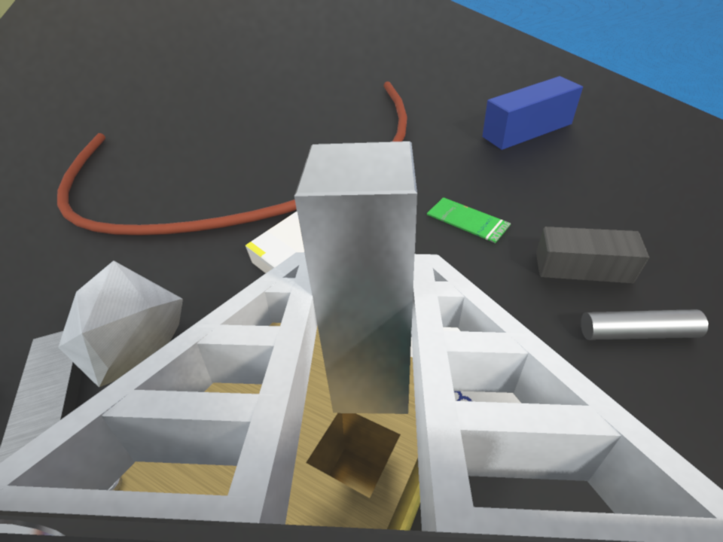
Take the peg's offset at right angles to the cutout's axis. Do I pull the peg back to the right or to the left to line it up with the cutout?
left
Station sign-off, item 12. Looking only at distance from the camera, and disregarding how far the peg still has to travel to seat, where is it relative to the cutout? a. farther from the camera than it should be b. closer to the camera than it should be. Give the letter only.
a
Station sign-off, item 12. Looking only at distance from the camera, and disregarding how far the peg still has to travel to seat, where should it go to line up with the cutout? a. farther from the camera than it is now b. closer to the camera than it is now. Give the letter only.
b
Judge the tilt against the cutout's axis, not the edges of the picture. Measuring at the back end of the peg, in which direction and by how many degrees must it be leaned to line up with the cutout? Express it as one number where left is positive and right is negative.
-2.5°
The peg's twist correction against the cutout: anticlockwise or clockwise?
The twist correction is clockwise.
